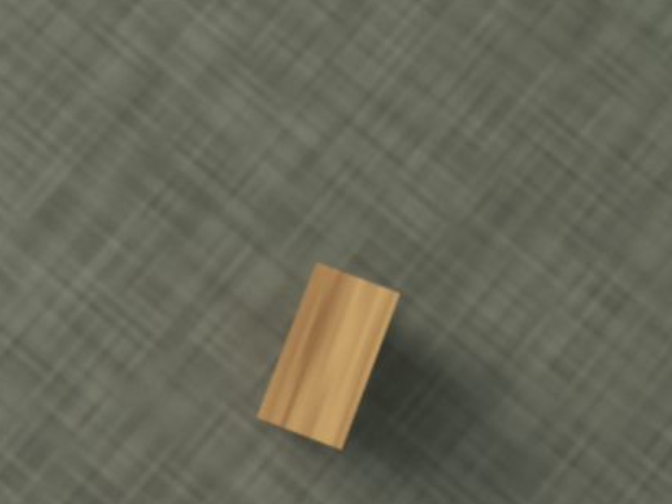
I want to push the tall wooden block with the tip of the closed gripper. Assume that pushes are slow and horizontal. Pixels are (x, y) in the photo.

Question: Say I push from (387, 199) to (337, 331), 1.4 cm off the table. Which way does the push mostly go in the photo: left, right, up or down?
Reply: down

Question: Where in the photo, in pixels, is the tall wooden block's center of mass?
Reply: (326, 361)

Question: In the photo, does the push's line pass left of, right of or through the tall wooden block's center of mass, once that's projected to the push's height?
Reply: Through it

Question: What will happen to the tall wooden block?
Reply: It slides along with almost no turn.
